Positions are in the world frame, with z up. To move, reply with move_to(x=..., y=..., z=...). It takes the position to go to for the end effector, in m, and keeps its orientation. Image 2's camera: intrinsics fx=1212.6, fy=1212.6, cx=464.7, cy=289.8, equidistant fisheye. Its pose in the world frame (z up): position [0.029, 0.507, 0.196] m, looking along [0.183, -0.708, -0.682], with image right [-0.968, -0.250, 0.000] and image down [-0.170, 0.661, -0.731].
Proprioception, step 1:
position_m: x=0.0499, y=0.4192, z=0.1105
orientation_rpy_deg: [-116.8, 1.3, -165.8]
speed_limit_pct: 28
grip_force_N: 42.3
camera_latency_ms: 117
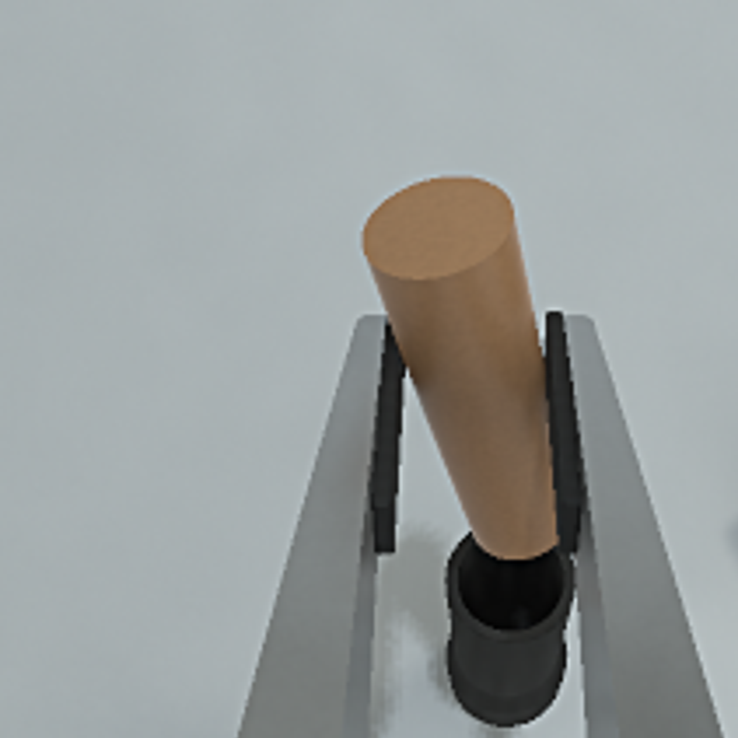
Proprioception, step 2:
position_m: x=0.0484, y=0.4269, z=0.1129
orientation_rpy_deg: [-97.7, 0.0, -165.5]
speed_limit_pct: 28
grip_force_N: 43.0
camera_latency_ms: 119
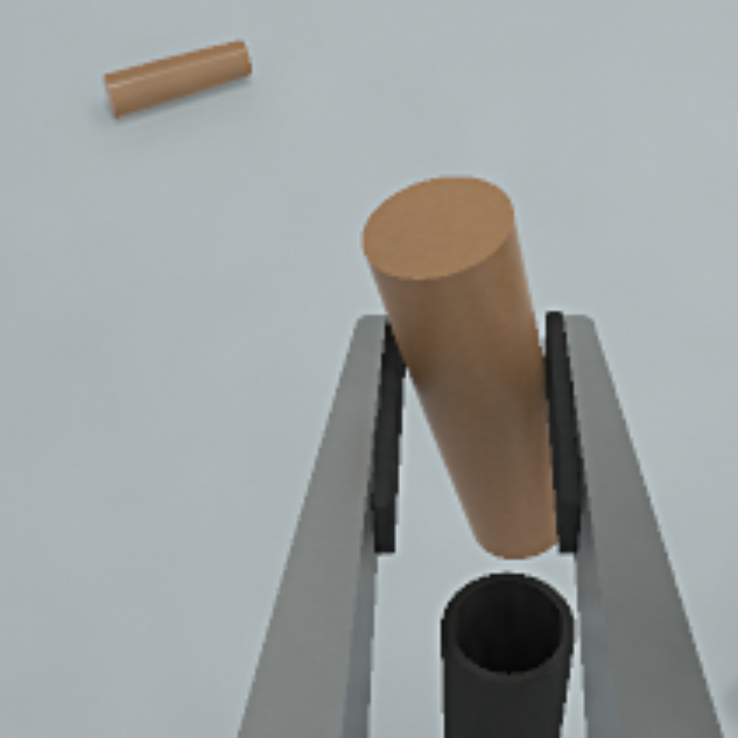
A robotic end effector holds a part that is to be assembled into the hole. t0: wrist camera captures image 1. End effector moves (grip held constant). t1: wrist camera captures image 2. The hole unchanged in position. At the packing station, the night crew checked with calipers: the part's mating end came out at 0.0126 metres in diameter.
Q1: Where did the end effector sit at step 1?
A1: x=0.0499, y=0.4192, z=0.1105
